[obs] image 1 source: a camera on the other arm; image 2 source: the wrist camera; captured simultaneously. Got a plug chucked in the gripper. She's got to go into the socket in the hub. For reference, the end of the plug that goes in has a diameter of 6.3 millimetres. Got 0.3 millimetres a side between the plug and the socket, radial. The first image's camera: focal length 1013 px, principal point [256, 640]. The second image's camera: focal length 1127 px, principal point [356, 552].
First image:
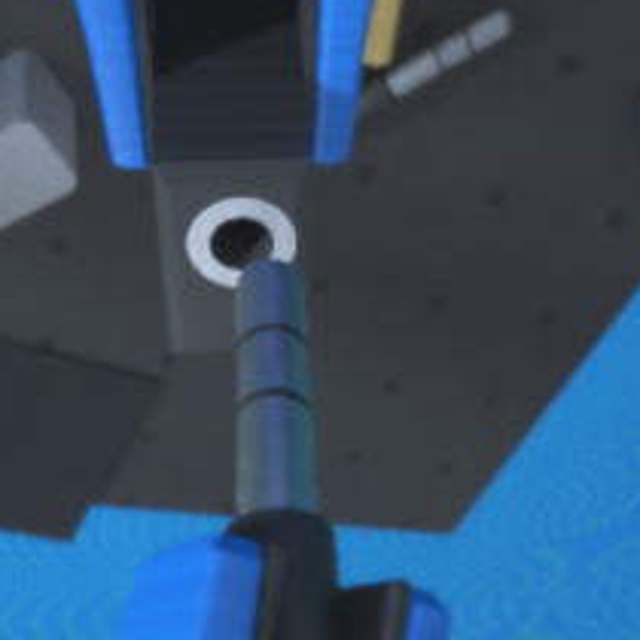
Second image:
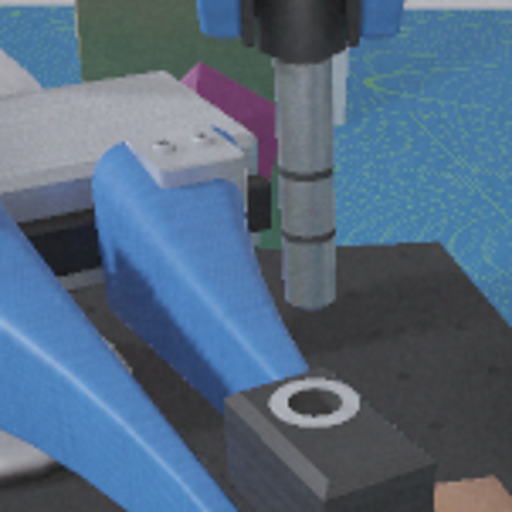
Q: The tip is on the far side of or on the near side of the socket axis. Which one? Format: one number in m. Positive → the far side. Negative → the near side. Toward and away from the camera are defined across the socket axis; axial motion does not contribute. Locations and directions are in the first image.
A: -0.005
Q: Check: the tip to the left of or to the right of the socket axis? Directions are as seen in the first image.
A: Right
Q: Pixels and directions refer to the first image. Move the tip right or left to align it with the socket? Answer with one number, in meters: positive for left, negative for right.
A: +0.003
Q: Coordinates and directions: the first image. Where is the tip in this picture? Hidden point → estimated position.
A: [269, 278]
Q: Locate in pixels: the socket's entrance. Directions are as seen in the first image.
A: [241, 244]
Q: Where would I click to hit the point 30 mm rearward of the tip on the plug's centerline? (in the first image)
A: [278, 541]
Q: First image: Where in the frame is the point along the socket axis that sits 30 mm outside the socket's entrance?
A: [249, 475]
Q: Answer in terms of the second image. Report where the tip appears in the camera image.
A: [310, 302]
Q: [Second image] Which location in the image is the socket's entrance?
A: [315, 402]
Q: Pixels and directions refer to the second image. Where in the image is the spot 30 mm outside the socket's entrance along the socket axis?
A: [312, 167]
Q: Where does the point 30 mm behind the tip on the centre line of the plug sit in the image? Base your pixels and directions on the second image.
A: [302, 46]
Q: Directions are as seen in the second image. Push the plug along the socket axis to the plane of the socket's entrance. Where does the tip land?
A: [311, 379]
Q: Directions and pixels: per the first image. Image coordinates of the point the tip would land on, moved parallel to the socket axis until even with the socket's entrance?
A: [265, 201]
